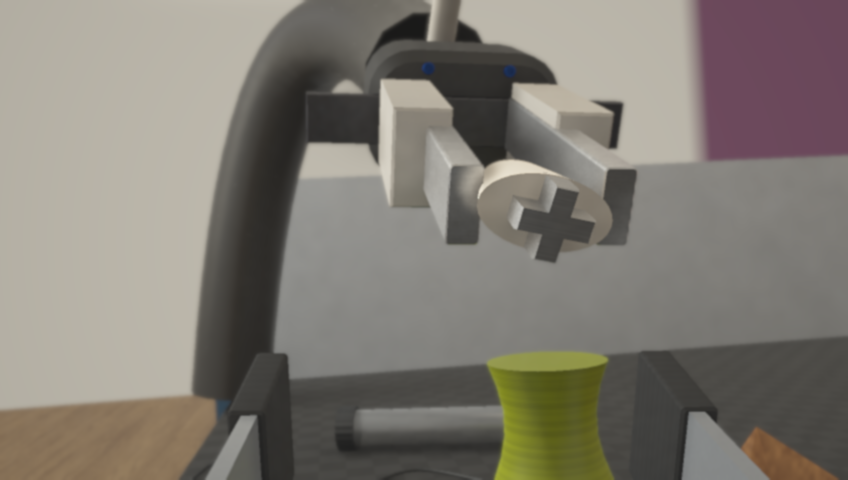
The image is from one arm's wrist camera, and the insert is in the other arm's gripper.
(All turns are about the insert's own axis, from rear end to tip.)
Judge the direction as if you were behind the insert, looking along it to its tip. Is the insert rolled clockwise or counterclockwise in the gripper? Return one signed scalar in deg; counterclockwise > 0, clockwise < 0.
11
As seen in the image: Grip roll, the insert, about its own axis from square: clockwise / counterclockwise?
Clockwise
